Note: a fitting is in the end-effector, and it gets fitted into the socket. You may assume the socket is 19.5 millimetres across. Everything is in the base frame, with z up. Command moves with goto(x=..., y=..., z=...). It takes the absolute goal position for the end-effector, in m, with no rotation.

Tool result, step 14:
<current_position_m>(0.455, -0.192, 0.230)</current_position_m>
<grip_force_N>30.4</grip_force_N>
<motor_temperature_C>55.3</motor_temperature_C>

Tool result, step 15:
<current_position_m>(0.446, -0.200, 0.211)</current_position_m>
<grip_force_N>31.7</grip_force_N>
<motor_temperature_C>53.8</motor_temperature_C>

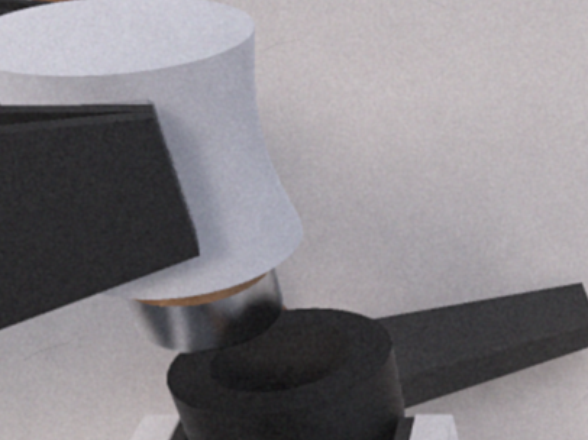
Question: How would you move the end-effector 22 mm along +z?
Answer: goto(x=0.446, y=-0.200, z=0.233)

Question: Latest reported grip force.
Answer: 31.7 N
